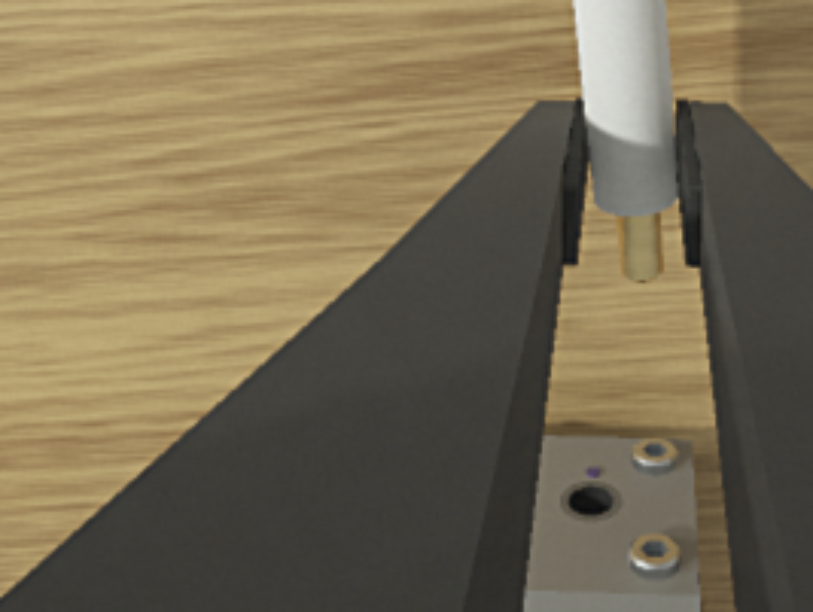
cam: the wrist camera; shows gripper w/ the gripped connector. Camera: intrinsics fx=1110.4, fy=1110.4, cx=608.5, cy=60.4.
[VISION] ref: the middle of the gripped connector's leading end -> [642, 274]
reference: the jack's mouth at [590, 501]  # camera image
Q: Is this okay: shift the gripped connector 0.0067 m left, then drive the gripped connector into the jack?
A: No. Swing the gripped connector's tail end 5° right and 3° farther from the camera, pivoting on its tip. Then make that move, and guide it straight in.
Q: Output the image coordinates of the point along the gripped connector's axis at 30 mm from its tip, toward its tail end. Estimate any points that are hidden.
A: [624, 51]
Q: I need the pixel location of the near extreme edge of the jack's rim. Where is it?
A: [590, 516]
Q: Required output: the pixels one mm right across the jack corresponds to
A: 7.4
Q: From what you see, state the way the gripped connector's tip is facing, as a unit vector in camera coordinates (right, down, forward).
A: [0.08, 0.94, 0.33]
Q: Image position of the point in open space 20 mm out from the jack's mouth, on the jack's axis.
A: [590, 370]
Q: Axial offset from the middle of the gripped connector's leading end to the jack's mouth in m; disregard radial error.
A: 0.0339 m
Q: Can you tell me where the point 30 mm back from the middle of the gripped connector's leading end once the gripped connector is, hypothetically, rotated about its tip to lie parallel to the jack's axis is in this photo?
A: [645, 46]
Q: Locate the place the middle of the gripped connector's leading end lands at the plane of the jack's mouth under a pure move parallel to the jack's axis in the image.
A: [640, 502]
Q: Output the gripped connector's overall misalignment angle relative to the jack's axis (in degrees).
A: 6°
